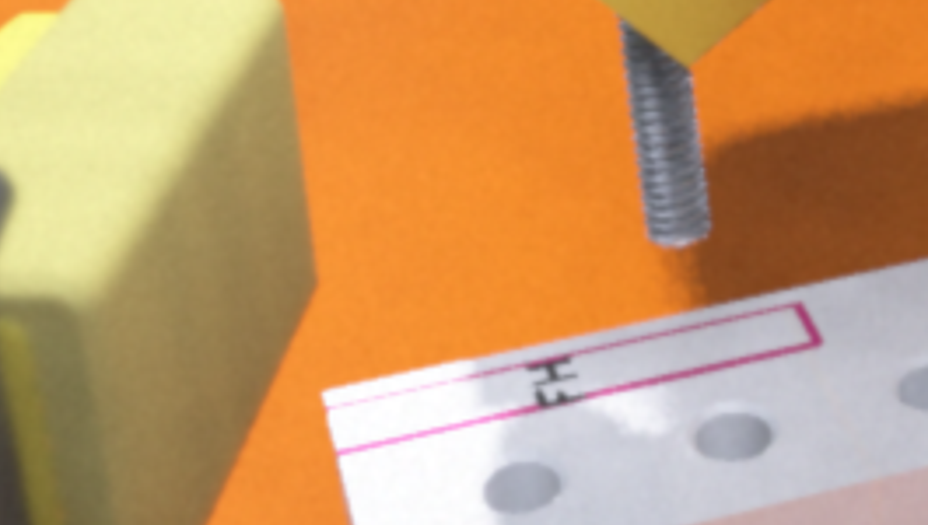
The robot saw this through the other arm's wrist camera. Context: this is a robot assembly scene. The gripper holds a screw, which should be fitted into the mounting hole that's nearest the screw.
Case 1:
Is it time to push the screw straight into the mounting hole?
No. Swing the screw's upper end 3 degrees right and 8 degrees closer to the camera, pivoting on its tip. Shift the screw 4 mm right and 1 mm farther from the camera. Then push it straight in.
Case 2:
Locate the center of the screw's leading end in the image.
(678, 232)
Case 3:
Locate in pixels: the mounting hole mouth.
(733, 430)
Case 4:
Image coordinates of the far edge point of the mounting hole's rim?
(731, 406)
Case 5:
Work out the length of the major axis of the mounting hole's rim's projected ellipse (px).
77 px
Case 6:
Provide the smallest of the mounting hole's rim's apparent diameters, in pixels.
49 px
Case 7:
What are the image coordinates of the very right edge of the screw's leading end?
(711, 228)
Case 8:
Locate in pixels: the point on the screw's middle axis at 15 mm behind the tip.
(659, 80)
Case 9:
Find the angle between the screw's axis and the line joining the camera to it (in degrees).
63 degrees
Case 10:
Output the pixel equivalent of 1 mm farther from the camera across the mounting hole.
6.7
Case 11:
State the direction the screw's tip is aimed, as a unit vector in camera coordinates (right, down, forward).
[0.07, 0.90, 0.43]
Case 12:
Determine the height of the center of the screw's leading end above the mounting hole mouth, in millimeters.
24 mm
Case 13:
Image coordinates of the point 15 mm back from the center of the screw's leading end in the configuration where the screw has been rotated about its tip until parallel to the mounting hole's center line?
(668, 90)
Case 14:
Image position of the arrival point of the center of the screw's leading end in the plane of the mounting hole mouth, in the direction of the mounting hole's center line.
(693, 441)
